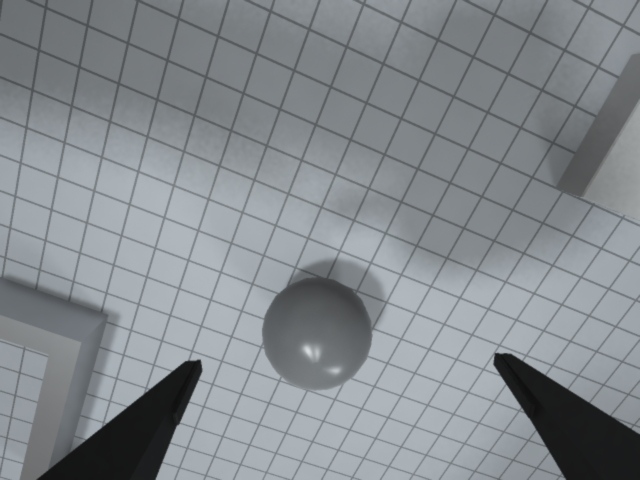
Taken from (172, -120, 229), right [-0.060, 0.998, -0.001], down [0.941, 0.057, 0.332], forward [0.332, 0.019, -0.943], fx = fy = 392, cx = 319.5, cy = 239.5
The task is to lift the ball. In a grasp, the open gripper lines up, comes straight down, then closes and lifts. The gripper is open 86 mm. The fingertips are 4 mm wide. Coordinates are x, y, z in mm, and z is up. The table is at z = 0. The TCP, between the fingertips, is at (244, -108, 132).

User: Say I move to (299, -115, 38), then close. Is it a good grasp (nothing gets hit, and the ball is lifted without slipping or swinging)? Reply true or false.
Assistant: true

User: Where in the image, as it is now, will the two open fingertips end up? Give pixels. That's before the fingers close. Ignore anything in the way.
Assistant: (240, 342) and (391, 338)

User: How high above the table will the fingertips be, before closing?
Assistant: 38 mm

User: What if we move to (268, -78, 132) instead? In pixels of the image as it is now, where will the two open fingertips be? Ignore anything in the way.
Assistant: (297, 434) and (569, 428)

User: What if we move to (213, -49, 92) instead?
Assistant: (388, 235) and (624, 229)

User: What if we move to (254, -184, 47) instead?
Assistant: (98, 269) and (268, 264)

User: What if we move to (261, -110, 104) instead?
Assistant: (219, 357) and (447, 352)
